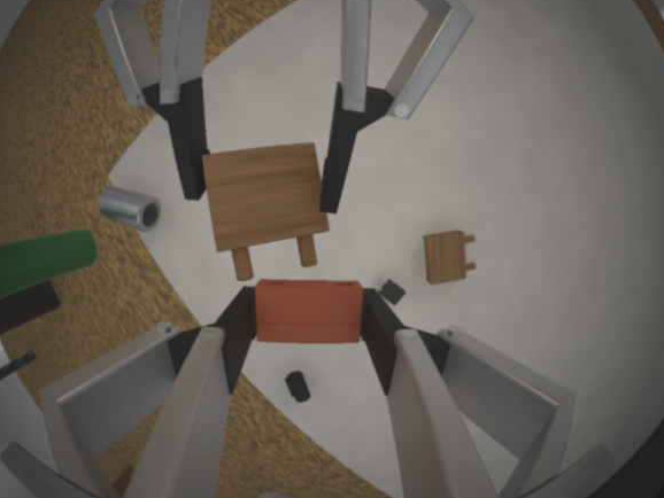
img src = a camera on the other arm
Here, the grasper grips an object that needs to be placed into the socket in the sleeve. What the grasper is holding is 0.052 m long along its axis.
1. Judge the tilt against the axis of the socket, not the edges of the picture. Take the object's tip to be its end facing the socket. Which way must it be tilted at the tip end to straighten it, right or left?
left

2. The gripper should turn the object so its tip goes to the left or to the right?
So the tip goes to the left.

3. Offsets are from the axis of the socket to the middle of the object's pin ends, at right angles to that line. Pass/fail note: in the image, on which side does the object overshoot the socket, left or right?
Left

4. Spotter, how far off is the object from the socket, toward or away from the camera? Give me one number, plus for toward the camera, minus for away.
-5.1 mm
